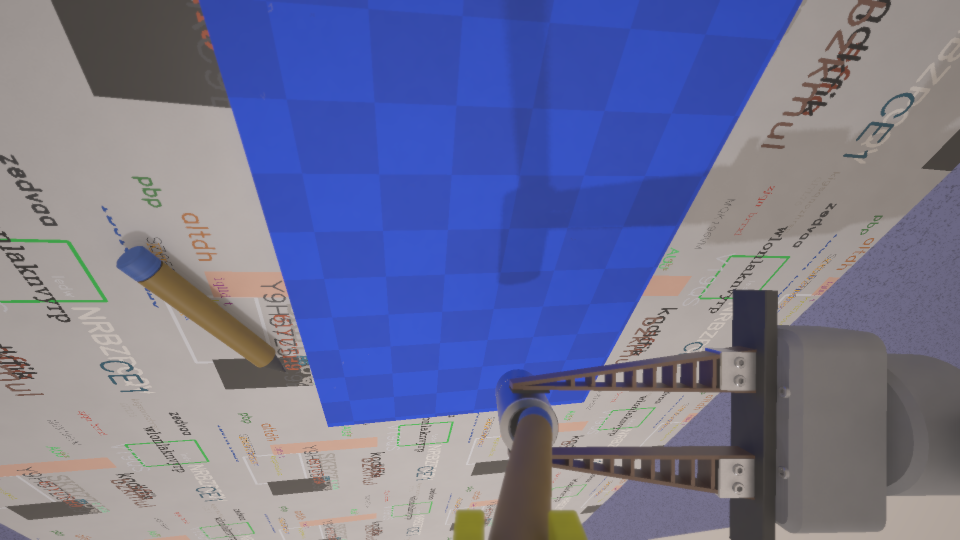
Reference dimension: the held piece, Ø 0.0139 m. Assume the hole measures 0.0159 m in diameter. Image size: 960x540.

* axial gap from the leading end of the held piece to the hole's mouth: 1.1 mm
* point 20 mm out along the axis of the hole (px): [535, 446]
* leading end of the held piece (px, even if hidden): [535, 422]
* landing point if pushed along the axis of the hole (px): [535, 421]

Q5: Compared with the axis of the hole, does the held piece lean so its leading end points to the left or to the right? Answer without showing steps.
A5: right

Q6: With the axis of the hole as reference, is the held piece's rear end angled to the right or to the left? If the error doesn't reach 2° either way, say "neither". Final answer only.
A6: left

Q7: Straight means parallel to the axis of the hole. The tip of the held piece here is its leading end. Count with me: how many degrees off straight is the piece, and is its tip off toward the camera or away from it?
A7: 4 degrees, away from the camera.

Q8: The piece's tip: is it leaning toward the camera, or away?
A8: away
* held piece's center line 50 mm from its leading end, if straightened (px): [556, 479]

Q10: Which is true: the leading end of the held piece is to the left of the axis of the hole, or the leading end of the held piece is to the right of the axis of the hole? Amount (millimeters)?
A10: right, 3.1 mm

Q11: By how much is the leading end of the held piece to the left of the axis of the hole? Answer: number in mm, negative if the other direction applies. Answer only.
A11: -3.1
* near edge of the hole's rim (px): [523, 409]
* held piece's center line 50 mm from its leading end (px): [528, 475]
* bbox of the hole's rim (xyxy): [510, 408, 548, 446]
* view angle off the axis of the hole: 20°
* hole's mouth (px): [529, 427]

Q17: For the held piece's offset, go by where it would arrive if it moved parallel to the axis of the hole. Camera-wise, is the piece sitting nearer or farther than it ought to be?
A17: nearer
